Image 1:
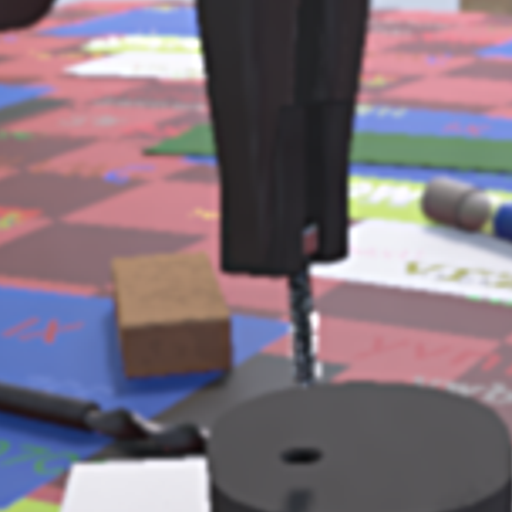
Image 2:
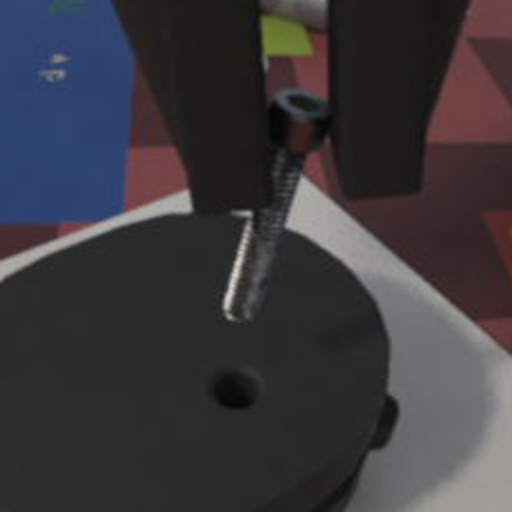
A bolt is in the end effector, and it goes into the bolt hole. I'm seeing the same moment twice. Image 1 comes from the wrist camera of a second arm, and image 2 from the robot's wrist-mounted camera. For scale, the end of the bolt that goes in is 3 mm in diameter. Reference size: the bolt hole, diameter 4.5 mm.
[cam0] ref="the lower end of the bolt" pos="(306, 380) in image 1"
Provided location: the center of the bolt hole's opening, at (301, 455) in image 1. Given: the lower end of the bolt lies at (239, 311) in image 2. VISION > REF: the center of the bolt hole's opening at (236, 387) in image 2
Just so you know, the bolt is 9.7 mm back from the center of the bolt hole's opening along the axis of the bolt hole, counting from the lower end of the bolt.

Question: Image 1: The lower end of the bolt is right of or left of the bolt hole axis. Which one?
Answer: right
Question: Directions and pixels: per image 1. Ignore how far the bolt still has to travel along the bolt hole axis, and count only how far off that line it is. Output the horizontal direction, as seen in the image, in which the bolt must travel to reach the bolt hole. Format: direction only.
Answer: left
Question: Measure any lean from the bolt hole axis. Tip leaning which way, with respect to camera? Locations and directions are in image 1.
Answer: Away from the camera.
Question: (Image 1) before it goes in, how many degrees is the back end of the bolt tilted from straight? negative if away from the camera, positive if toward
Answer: +11.6°
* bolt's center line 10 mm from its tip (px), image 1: (301, 306)
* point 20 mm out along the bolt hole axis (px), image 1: (297, 296)
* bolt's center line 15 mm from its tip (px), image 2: (283, 167)
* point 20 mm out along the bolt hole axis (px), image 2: (244, 230)
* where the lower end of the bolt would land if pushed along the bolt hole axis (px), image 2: (236, 379)
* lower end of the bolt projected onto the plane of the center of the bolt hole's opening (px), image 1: (308, 457)
